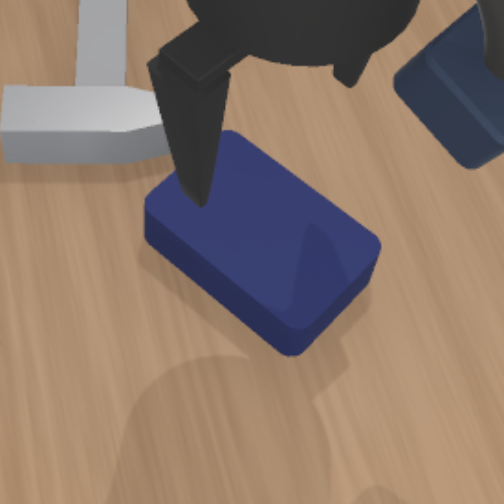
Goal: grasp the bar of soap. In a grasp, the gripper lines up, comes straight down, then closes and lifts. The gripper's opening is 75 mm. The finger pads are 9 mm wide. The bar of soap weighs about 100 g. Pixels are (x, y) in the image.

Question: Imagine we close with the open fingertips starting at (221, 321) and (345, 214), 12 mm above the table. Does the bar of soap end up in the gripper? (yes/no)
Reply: yes
